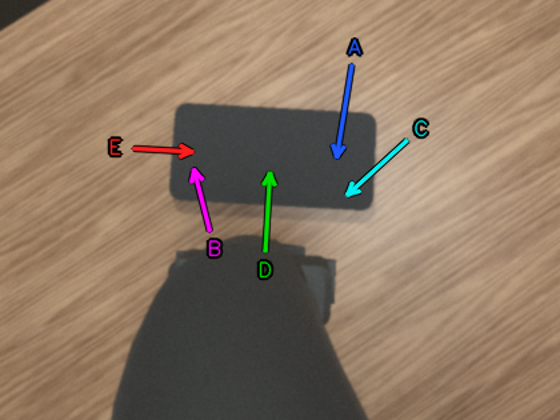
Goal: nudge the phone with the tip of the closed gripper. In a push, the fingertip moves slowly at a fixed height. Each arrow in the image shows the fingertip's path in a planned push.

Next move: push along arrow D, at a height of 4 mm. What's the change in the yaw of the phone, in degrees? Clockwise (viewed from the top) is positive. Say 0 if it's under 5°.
0
